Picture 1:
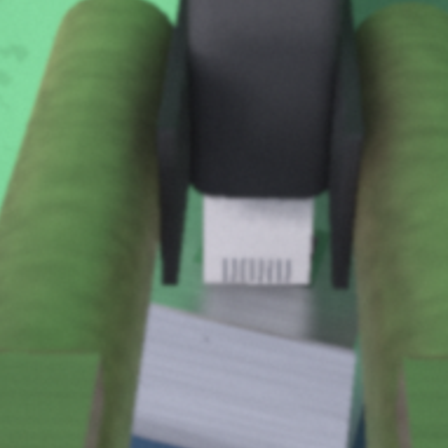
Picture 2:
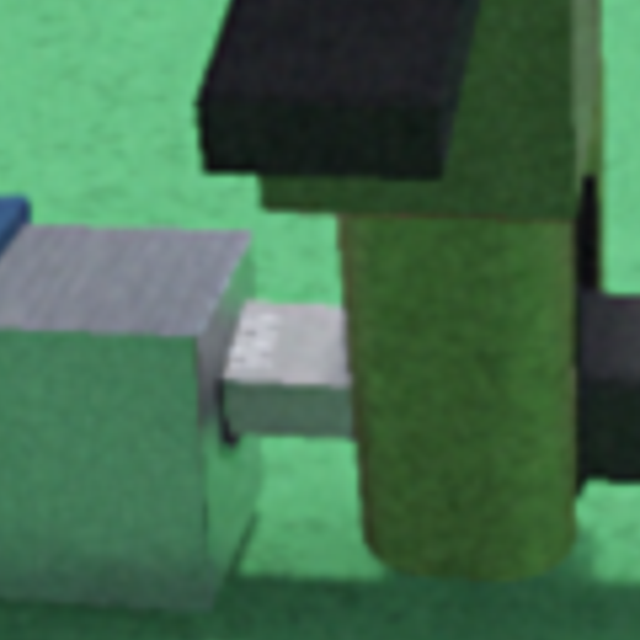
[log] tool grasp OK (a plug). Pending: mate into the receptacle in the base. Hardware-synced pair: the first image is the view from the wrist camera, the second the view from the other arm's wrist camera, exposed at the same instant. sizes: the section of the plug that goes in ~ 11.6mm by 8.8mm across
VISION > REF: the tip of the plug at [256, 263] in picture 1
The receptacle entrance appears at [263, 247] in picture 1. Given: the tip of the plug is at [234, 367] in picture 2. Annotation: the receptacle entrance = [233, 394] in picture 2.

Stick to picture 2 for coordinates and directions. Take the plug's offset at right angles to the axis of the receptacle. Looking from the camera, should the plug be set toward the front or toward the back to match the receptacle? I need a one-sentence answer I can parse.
It should be set toward the back.
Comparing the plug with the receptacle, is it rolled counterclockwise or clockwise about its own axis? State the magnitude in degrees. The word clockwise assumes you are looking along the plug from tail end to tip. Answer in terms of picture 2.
counterclockwise, 15 degrees
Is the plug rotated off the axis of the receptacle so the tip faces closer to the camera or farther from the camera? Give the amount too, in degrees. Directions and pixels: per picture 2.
closer, 1 degree
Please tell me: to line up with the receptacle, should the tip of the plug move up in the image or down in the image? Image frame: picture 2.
down
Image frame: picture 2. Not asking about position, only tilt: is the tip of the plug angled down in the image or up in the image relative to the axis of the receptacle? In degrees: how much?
up, 1 degree
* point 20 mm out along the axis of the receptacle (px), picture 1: [268, 111]
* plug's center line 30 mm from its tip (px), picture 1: [264, 44]
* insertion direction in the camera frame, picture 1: [-0.06, 0.86, 0.50]
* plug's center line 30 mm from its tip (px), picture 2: [559, 384]
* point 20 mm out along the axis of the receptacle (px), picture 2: [446, 403]
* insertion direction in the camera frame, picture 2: [-0.96, -0.05, 0.26]
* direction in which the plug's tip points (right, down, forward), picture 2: [-0.97, -0.06, 0.25]
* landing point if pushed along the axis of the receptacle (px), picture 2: [232, 366]
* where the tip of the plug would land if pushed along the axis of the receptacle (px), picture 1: [256, 264]
